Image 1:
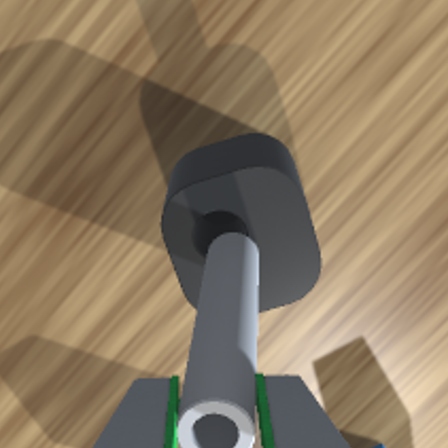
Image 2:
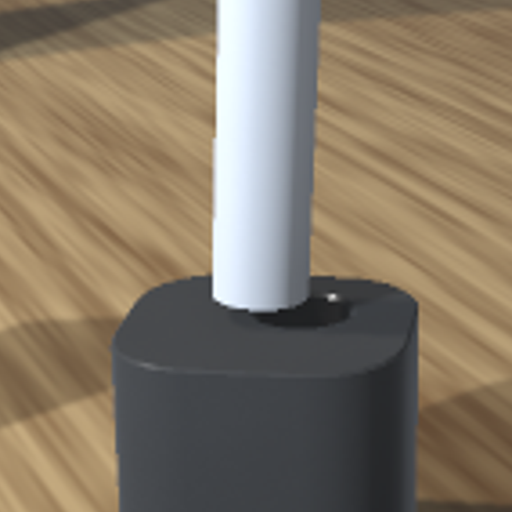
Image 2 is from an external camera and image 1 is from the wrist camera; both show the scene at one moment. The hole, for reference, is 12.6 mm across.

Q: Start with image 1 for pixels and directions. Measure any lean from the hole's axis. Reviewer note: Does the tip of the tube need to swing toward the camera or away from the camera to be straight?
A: The tip needs to swing 2° toward the camera.

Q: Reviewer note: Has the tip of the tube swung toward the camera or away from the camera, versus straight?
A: The tip has swung 2° away from the camera.

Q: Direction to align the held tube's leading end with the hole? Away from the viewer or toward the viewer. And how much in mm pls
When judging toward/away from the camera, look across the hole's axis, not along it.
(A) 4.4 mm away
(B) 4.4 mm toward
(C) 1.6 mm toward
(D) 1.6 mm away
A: B

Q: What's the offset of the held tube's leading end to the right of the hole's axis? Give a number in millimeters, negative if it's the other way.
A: +3.3

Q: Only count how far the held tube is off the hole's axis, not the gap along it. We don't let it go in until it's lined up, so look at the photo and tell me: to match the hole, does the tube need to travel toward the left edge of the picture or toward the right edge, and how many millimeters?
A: Toward the left edge, 3.3 mm

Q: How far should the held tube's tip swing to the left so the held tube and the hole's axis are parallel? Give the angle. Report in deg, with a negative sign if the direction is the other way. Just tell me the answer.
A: +2

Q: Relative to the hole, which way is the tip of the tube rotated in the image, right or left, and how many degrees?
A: Right, 2 degrees
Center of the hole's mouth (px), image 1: (219, 235)
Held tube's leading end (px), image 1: (233, 257)
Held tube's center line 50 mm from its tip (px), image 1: (223, 346)
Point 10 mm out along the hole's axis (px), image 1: (219, 251)
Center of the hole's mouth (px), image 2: (302, 309)
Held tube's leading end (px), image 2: (260, 294)
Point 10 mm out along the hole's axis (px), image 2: (301, 235)
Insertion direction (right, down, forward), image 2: [0.07, 0.91, 0.42]
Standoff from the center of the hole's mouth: 2.6 mm
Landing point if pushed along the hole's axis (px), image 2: (260, 313)
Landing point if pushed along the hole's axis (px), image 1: (233, 253)

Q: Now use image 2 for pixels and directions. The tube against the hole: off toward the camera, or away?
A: toward the camera
